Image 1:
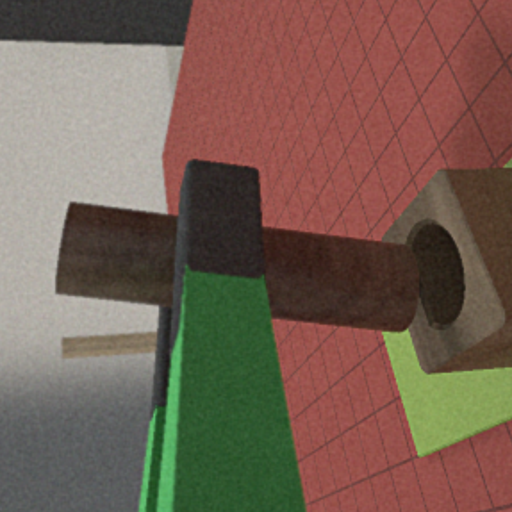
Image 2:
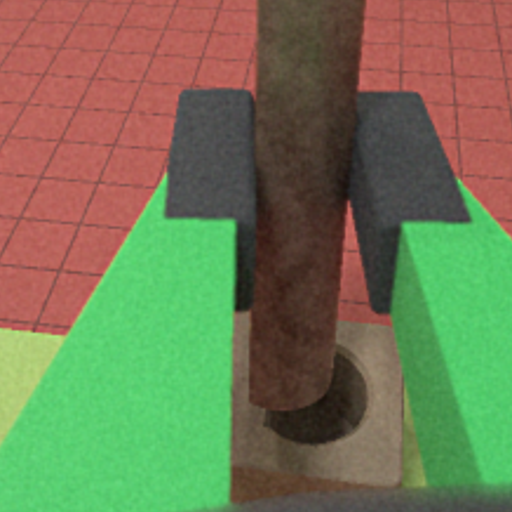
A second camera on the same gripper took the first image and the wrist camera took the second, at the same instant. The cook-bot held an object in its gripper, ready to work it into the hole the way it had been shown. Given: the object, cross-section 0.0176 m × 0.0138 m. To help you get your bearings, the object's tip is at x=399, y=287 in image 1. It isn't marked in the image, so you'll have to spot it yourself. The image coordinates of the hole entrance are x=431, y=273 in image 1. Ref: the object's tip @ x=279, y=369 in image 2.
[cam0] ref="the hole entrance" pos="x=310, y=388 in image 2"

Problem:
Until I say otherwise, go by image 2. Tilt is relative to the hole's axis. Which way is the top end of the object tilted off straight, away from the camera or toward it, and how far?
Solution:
Away from the camera, 10 degrees
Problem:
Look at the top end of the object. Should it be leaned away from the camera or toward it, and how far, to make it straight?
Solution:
Toward the camera, 10 degrees
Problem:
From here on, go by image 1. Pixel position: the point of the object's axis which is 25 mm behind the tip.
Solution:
x=279, y=273
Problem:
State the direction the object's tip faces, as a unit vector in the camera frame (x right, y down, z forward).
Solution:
[0.98, 0.14, 0.10]
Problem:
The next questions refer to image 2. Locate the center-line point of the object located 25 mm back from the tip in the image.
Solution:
x=284, y=246
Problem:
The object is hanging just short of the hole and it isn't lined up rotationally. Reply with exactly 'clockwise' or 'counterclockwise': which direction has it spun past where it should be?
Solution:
counterclockwise
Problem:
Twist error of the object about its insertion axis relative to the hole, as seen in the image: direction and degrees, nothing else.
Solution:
counterclockwise 9°
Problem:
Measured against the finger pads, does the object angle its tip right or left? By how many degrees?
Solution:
0°
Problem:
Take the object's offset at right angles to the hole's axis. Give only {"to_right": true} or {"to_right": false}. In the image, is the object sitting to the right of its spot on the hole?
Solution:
{"to_right": false}
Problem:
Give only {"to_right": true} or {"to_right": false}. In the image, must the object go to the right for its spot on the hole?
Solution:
{"to_right": true}
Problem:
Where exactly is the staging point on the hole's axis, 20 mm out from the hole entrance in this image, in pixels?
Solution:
x=314, y=310
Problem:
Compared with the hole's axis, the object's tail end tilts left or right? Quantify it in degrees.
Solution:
1° right
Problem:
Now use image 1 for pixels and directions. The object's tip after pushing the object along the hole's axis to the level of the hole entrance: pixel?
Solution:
x=420, y=286
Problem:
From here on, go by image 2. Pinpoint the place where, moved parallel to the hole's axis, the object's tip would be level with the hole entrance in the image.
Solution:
x=278, y=387
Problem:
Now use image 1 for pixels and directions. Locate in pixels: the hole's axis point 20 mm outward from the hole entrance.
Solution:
x=337, y=277
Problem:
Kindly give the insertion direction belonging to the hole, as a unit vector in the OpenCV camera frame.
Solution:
[0.98, 0.00, 0.20]
